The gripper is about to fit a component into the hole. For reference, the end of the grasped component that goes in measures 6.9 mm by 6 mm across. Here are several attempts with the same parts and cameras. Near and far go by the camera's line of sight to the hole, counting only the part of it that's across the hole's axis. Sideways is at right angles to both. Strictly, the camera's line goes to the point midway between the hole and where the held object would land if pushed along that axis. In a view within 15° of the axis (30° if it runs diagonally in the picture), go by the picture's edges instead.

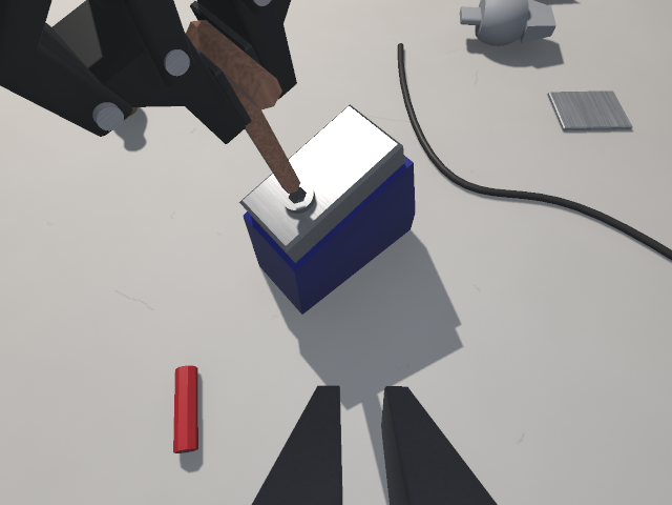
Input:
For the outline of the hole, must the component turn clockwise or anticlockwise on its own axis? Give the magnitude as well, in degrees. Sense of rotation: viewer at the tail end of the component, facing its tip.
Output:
0.0 degrees
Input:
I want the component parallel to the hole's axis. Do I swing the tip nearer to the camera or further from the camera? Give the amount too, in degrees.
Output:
0.0 degrees
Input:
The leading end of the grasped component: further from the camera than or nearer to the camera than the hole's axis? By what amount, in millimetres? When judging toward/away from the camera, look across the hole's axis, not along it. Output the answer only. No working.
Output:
0.0 mm
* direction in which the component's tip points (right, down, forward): [0.19, 0.34, 0.92]

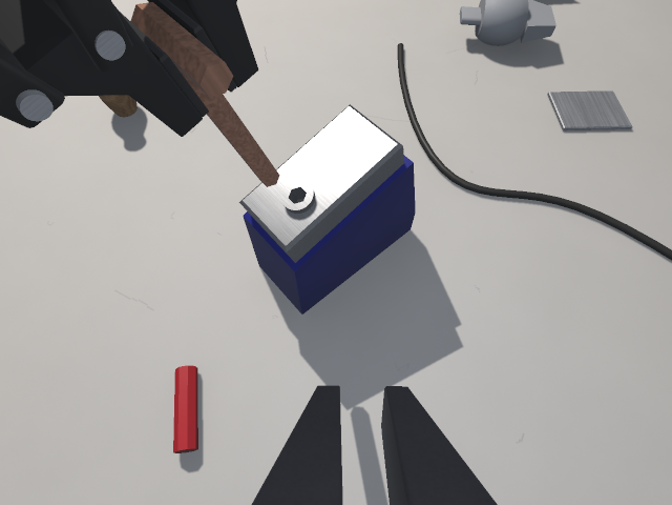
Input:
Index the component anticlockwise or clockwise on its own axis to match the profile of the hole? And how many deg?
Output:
0.8 degrees clockwise
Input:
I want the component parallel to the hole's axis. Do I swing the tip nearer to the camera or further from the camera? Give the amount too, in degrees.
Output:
0.1 degrees nearer
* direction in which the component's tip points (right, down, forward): [0.22, 0.32, 0.92]

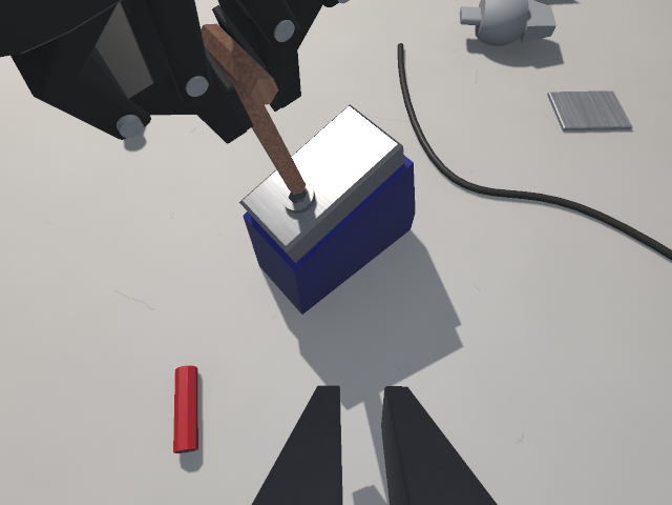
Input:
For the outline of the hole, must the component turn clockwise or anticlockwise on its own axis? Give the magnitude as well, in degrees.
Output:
4.6 degrees anticlockwise
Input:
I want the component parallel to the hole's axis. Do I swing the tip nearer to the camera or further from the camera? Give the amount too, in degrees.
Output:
3.7 degrees further
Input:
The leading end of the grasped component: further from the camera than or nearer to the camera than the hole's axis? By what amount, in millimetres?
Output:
2.2 mm further
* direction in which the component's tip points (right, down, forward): [0.22, 0.39, 0.89]

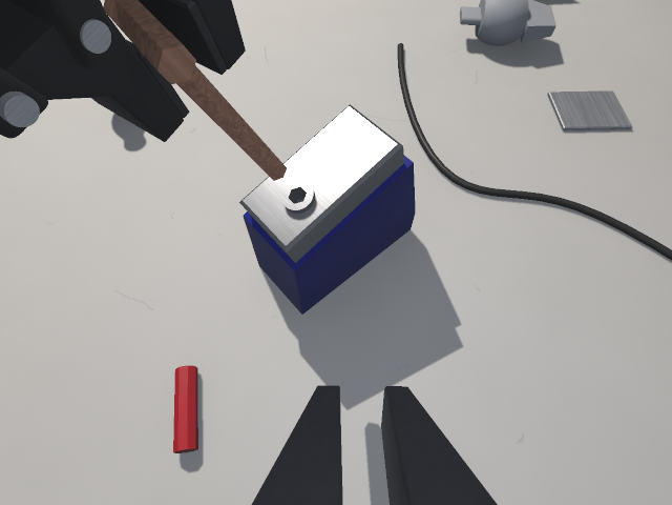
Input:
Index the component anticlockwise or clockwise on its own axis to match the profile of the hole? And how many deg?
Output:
2.5 degrees anticlockwise
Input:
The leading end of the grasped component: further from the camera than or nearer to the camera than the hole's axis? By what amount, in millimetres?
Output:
1.1 mm nearer
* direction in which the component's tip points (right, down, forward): [0.33, 0.31, 0.89]

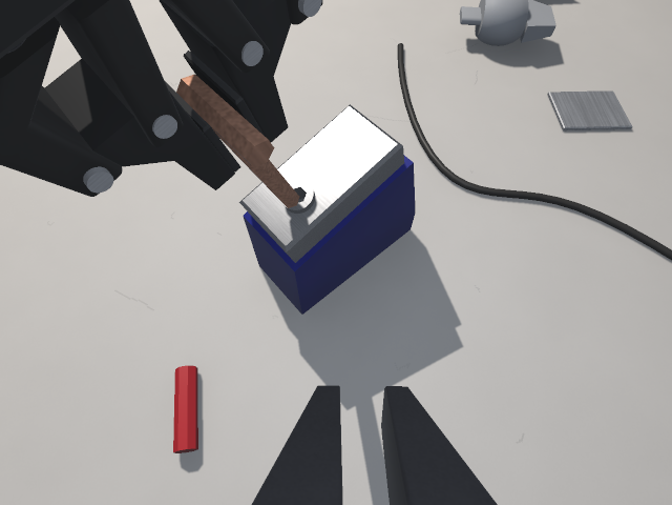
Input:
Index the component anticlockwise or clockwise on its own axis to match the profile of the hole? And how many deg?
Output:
1.4 degrees clockwise
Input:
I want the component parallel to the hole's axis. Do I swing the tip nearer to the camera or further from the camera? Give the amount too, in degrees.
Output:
4.1 degrees nearer
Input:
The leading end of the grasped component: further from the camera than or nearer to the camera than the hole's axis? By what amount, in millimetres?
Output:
1.8 mm nearer
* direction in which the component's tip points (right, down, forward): [0.22, 0.24, 0.94]

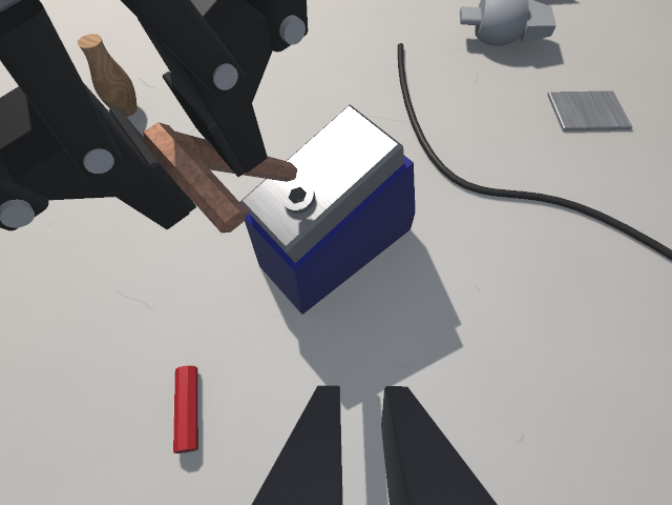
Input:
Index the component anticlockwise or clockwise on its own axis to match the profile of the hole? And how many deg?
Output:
3.1 degrees anticlockwise
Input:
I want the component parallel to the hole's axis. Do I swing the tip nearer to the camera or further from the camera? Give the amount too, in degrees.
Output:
19.0 degrees nearer
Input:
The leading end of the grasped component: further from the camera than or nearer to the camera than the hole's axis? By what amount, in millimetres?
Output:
3.2 mm further
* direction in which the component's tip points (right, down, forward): [0.30, -0.10, 0.95]
